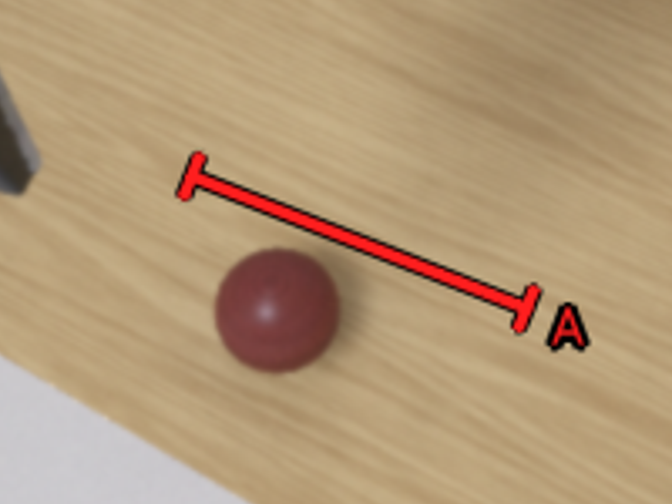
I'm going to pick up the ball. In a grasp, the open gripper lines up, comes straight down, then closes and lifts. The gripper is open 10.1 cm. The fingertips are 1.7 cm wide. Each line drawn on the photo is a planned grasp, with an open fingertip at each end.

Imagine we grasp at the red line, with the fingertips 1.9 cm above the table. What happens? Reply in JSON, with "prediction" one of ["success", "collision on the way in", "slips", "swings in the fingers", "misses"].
{"prediction": "misses"}
